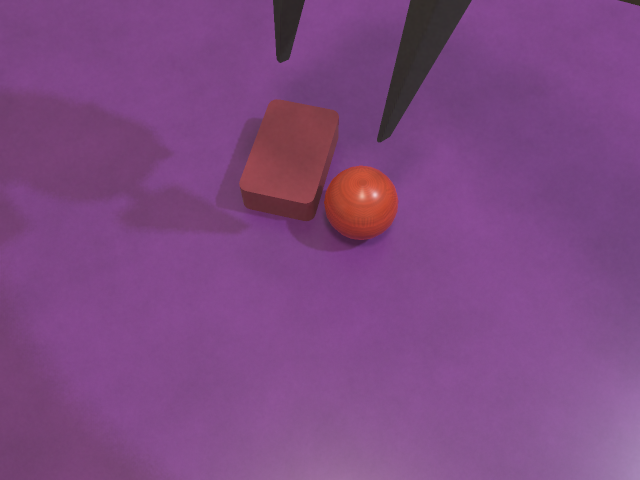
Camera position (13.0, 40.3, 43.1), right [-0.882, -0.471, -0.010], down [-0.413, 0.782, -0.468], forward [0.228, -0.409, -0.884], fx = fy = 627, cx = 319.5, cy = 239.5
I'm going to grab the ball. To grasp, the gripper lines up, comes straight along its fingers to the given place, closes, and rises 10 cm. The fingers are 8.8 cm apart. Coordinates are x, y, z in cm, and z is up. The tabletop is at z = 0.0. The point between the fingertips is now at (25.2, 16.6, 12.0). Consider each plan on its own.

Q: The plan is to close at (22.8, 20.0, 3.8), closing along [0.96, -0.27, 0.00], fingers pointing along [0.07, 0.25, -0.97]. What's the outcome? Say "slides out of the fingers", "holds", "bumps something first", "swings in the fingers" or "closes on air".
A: slides out of the fingers

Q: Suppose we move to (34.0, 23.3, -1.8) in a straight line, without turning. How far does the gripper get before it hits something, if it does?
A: About 15.3 cm

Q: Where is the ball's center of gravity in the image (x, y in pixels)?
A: (361, 202)

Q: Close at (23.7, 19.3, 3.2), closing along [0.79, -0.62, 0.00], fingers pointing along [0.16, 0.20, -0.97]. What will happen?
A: It slips out as the fingers close.

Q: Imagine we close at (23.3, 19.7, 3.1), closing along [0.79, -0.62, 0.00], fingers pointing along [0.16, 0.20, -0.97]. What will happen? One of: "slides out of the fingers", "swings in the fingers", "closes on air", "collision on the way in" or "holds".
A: slides out of the fingers

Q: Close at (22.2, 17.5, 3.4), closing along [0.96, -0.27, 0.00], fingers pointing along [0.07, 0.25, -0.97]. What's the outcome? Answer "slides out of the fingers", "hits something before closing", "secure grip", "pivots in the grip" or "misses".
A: secure grip

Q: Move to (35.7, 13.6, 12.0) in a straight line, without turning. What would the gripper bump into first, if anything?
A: Nothing

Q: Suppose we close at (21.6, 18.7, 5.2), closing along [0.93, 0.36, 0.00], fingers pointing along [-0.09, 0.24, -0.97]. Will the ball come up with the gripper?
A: No.

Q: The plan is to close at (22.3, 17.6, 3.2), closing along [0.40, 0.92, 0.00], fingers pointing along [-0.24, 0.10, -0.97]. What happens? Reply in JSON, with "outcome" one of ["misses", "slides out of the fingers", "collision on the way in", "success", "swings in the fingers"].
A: {"outcome": "success"}

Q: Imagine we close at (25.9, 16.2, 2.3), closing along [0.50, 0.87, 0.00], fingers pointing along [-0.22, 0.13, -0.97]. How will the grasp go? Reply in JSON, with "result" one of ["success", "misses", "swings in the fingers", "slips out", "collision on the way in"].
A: {"result": "collision on the way in"}

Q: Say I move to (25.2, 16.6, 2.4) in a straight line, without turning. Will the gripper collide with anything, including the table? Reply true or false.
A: true
